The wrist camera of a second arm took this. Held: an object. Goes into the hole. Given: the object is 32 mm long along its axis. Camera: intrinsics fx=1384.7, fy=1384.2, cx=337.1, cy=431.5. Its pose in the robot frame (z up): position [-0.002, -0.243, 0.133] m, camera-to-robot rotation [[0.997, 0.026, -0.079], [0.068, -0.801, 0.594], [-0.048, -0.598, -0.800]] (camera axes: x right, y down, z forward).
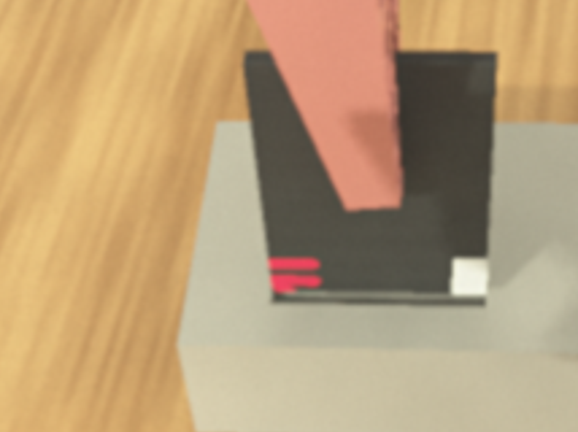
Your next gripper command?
It's lined up and straight, so slide it straight in.
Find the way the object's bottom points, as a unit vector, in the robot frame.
[0.00, 0.00, -1.00]
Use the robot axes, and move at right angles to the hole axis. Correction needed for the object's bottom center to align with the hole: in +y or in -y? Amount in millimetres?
+y, 0.1 mm
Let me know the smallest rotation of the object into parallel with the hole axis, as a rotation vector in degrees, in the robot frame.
[0, 0, 0]
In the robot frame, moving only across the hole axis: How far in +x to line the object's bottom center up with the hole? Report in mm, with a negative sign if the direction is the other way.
-0.1
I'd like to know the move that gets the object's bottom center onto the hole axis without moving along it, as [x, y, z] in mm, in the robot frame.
[-0.1, 0.1, 0.0]
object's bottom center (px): (378, 287)
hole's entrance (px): (378, 295)
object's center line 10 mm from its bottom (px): (376, 223)
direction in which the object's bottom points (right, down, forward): [0.05, 0.60, 0.80]
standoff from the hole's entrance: 1.6 mm
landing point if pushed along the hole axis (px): (379, 296)
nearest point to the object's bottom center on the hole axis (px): (378, 286)
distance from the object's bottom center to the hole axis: 0.2 mm
